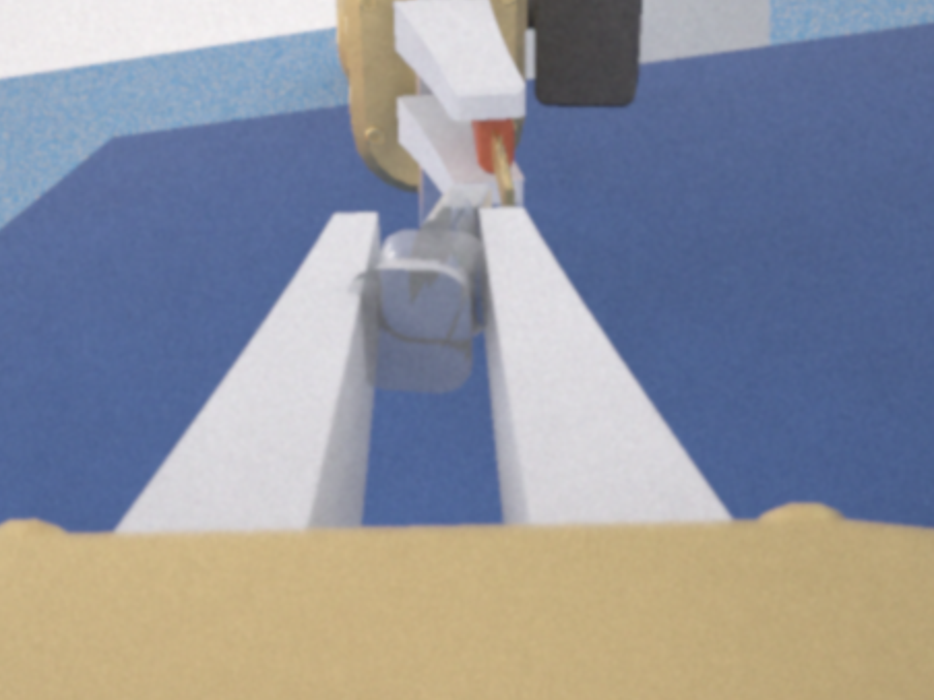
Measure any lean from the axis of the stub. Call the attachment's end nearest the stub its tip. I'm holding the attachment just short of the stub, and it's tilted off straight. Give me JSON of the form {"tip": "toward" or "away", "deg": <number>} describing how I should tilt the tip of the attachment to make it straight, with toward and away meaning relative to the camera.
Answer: {"tip": "toward", "deg": 8}
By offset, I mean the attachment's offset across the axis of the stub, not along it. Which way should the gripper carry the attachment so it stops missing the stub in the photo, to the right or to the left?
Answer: It should carry it to the right.
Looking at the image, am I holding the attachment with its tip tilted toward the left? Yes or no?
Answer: No
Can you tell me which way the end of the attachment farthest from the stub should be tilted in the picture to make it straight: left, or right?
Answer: Right
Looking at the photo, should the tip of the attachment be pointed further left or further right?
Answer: It should be pointed further left.
